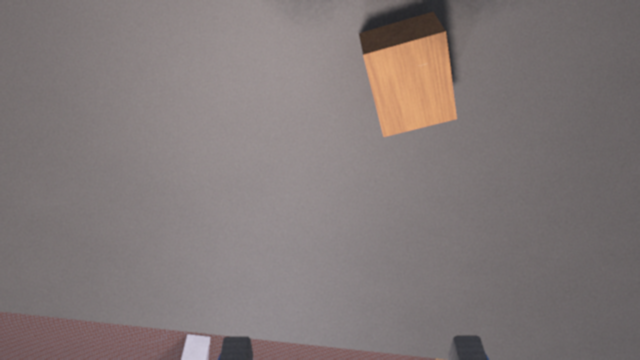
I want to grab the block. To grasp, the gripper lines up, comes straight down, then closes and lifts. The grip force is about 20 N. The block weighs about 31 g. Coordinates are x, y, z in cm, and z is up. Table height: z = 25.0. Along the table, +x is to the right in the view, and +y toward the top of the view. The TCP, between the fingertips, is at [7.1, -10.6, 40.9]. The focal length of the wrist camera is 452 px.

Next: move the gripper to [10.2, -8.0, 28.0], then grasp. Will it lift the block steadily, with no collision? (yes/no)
no
